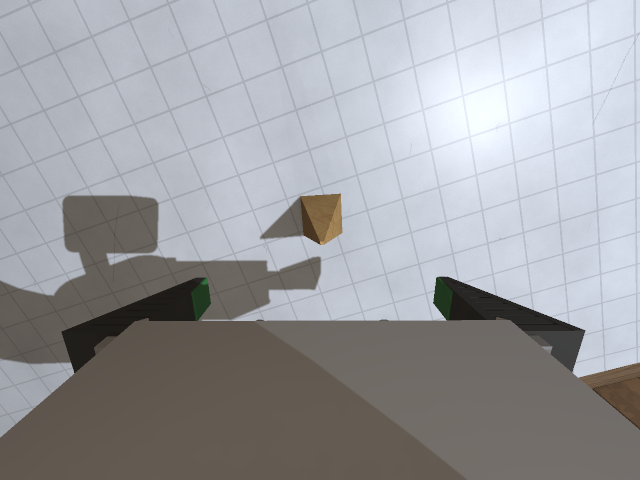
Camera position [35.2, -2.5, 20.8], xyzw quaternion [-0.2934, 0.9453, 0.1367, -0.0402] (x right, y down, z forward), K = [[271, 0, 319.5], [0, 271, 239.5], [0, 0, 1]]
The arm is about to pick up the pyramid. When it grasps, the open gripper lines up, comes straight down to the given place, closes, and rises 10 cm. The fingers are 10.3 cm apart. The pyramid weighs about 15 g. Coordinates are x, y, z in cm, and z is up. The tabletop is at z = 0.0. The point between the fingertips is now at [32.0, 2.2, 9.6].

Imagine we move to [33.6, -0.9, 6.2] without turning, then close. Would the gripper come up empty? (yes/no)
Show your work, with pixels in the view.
Open fingertips: [234, 203] and [425, 202]
Their height above the table: 6.2 cm
Way in: clear.
Between the pads: nothing. They close 0.9 cm to the side of it.
Answer: yes

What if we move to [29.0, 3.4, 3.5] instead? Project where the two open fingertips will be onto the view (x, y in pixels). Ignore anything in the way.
[273, 284] and [421, 284]

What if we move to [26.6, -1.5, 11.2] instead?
[357, 309] and [616, 308]

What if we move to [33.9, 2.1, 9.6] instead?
[173, 265] and [404, 265]

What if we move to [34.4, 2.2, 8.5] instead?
[173, 255] and [388, 254]
